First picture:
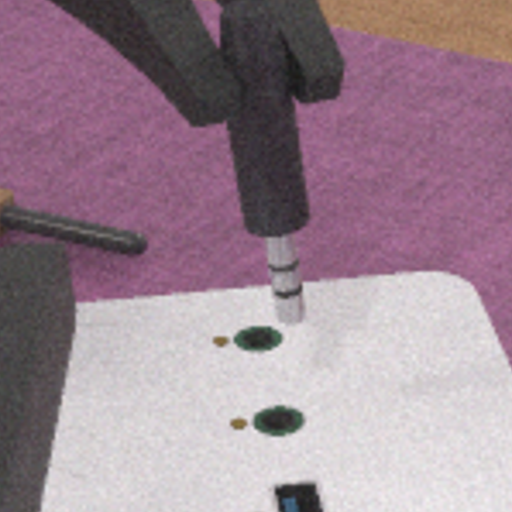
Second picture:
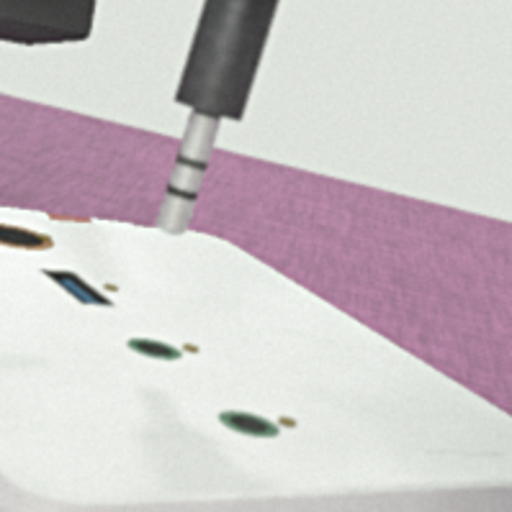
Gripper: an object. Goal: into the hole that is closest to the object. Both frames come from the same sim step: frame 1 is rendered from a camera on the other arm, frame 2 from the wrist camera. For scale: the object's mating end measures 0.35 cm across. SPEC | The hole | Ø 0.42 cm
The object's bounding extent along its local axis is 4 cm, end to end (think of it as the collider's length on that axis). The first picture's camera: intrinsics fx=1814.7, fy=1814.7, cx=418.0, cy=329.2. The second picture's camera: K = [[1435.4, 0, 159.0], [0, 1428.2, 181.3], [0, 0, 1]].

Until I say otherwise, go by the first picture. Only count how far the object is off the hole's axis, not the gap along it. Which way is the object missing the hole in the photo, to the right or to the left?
It's missing it to the right.
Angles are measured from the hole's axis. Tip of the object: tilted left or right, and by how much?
Right by 6°
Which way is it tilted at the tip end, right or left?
right
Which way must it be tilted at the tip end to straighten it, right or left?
left
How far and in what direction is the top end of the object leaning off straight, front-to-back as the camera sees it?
3° toward the camera
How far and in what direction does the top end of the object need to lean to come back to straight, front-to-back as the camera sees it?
3° away from the camera
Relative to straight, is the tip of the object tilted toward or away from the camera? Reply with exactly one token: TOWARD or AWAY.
AWAY
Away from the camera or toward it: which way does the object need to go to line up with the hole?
toward
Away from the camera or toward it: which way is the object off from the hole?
away
